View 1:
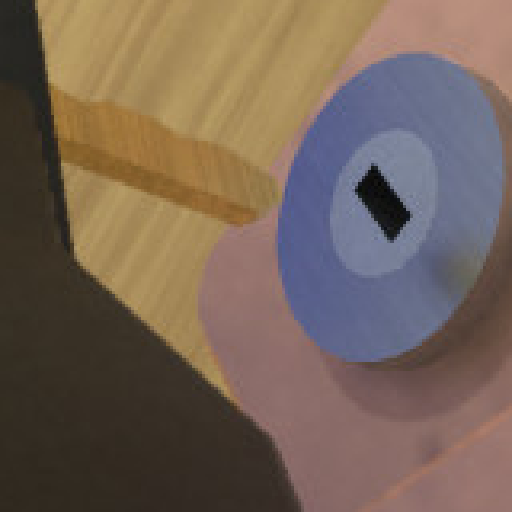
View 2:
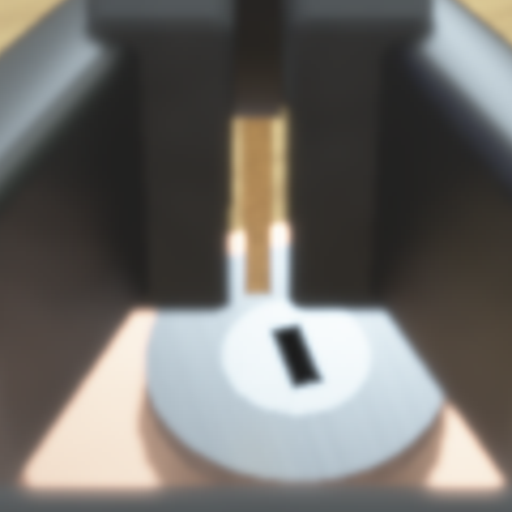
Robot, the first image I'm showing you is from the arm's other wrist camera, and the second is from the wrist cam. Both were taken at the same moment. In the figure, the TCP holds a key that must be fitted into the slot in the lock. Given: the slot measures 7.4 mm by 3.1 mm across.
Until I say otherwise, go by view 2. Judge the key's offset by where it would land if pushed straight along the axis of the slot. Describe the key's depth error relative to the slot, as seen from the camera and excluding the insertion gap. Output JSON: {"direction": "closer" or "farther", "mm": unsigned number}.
{"direction": "closer", "mm": 1}
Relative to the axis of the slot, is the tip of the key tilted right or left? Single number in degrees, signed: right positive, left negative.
0
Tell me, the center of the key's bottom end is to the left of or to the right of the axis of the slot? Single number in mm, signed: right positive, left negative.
-3
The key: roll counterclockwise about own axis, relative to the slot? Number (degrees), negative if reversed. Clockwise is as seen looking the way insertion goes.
-16
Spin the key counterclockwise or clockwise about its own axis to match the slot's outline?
counterclockwise
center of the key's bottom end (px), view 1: (271, 198)
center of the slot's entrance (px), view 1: (382, 202)
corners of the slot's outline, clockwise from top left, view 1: (374, 162), (412, 216), (391, 244), (354, 190)
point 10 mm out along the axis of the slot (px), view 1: (289, 166)
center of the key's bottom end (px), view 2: (257, 288)
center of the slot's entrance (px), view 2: (296, 355)
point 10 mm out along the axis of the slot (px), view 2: (297, 277)
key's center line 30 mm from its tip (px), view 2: (258, 19)
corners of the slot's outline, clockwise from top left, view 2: (267, 328), (300, 321), (325, 383), (291, 391)
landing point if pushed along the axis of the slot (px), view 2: (256, 361)
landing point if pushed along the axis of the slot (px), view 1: (357, 231)
